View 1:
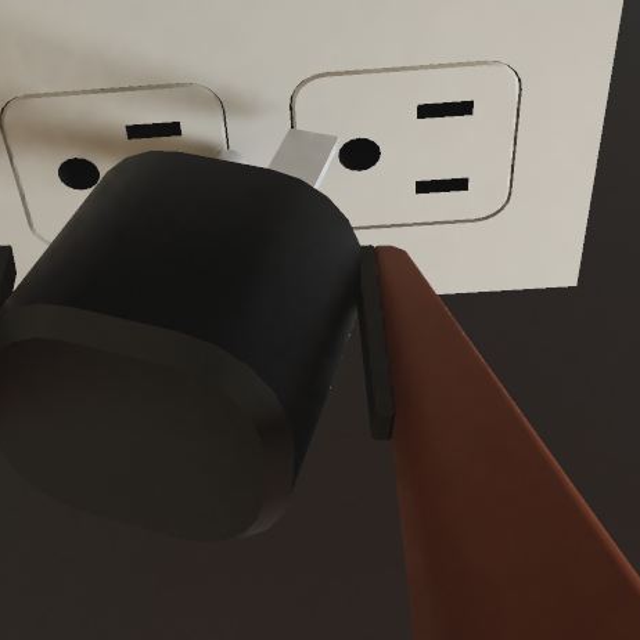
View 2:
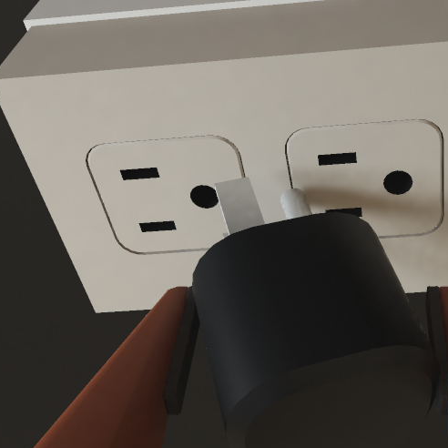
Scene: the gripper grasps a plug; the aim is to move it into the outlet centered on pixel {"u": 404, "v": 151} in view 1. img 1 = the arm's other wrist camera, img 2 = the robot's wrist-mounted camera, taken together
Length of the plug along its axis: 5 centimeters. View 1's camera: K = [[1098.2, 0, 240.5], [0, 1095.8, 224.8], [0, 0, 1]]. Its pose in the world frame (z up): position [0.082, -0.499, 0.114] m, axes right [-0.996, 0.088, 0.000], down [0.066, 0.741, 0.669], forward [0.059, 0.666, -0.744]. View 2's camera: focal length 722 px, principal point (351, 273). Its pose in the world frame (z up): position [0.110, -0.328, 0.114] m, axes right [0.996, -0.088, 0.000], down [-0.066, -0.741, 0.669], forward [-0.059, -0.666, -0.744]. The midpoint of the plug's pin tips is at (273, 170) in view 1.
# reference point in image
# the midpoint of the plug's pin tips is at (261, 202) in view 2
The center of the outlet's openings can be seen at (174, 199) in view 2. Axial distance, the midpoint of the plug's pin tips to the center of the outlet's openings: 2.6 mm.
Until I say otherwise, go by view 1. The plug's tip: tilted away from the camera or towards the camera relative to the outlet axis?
Away

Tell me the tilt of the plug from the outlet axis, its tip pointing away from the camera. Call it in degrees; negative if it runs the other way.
9

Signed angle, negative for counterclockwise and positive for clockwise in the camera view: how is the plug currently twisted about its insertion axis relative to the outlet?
5°

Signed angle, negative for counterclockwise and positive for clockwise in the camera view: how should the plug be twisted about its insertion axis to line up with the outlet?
-5°

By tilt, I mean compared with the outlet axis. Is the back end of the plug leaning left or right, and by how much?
Left, 17°

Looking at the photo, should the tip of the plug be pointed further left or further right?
It should be pointed further left.
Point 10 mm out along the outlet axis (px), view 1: (413, 201)
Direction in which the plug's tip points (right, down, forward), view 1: [0.31, -0.55, 0.77]
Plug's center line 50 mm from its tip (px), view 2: (340, 422)
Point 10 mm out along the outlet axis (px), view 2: (165, 231)
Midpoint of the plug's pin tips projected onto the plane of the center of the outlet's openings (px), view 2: (262, 194)
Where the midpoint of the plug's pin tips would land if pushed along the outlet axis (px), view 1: (273, 158)

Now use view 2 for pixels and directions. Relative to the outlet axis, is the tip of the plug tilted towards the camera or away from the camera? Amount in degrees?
0 degrees
